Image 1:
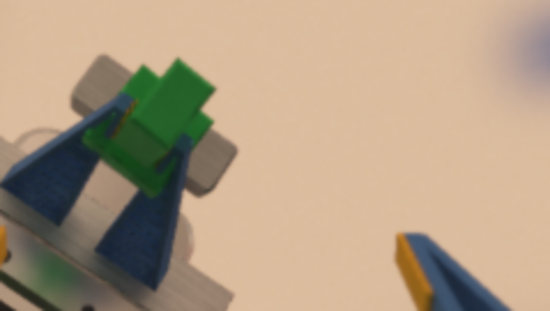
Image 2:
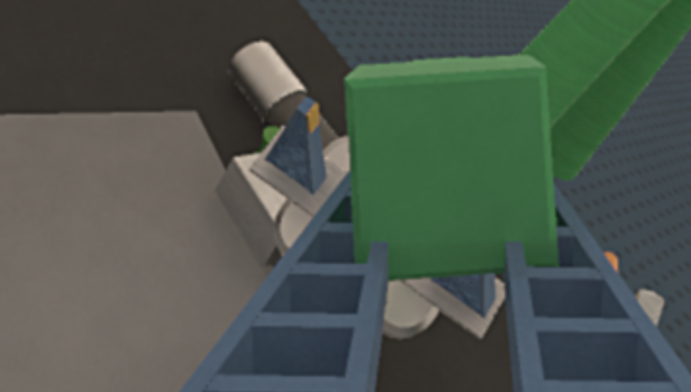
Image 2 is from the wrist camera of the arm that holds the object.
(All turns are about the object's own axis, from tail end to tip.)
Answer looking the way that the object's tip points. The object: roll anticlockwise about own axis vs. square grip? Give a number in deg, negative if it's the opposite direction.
4.6

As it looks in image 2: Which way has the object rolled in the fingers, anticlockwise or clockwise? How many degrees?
4.6 deg anticlockwise
